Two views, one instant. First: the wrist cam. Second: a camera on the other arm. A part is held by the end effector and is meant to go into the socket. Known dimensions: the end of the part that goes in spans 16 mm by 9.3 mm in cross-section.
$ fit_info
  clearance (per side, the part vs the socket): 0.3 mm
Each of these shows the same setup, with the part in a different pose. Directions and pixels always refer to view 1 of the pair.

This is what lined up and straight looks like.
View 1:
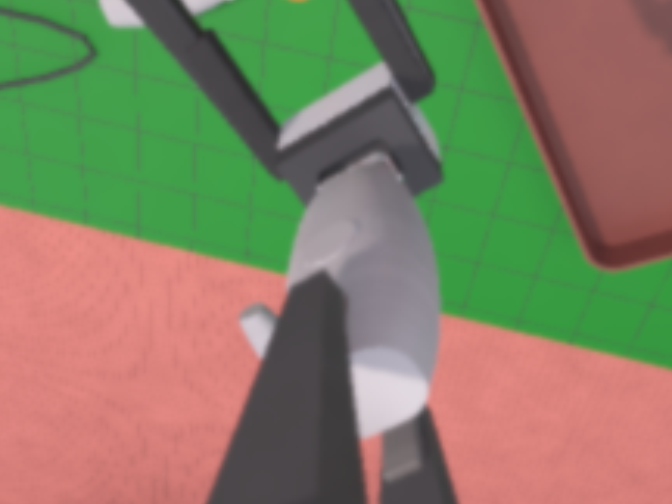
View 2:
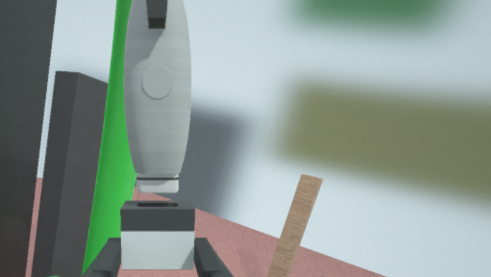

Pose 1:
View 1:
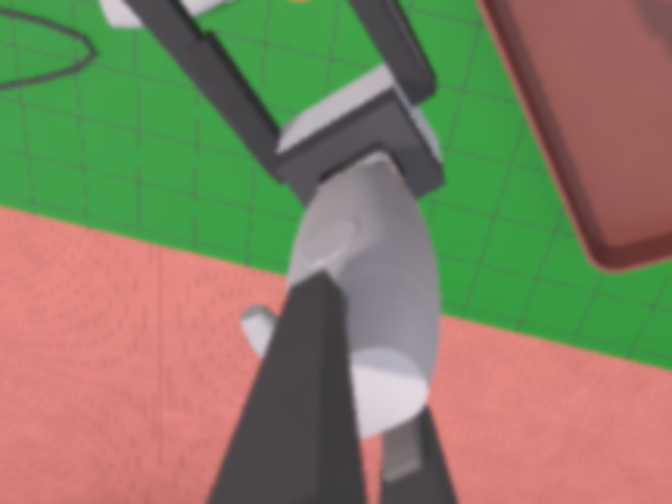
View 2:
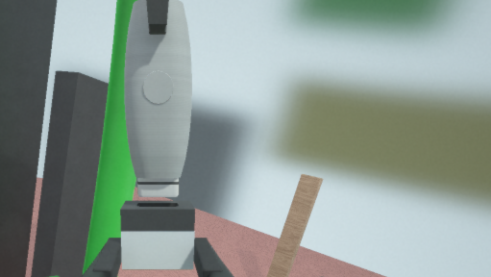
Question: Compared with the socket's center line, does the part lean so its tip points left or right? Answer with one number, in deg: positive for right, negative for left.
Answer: 0
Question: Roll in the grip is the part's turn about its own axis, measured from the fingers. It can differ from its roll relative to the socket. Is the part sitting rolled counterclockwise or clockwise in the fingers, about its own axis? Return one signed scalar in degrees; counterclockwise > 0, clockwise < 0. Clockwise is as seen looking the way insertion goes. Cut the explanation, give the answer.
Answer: 0
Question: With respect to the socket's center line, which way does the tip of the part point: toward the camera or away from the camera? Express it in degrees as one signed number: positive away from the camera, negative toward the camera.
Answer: 0
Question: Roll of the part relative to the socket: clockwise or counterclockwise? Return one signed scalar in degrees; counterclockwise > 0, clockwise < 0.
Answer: 0
